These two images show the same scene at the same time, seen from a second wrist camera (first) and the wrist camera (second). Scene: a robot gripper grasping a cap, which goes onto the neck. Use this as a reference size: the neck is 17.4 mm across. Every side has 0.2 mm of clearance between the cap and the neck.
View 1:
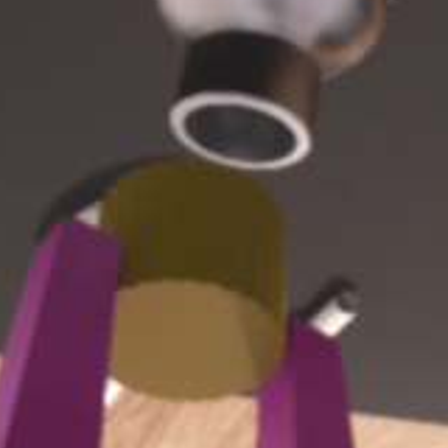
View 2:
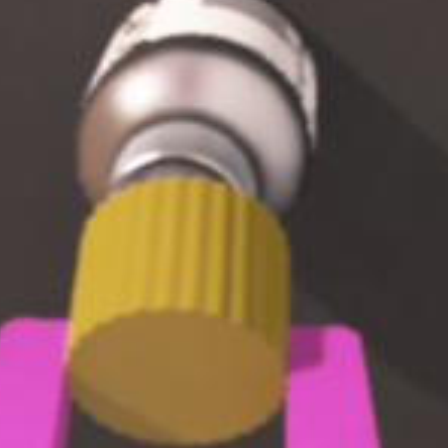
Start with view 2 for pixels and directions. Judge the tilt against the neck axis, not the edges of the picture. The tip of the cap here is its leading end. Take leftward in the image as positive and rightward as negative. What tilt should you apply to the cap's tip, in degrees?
-6.3°
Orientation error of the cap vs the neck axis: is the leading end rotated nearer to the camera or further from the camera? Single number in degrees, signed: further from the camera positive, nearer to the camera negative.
-18.5
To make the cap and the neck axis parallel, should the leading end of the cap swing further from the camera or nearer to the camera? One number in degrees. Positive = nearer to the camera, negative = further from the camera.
-18.5
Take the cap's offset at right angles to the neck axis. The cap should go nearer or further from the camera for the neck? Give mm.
Further, 3 mm.
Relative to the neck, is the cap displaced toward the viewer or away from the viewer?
Toward the viewer
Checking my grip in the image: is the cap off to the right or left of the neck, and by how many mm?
Right, 2 mm
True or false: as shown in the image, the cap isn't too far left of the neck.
True
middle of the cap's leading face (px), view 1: [191, 226]
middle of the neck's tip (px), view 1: [240, 134]
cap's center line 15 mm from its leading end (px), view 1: [183, 327]
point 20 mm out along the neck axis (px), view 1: [208, 285]
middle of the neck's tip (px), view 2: [175, 221]
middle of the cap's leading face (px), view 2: [185, 251]
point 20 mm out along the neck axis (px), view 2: [154, 306]
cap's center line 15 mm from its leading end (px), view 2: [177, 361]
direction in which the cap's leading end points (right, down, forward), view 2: [0.02, -0.67, 0.74]
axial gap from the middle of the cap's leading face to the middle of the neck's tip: 13 mm
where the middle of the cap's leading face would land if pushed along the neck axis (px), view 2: [196, 201]
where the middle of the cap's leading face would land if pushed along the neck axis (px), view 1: [212, 133]
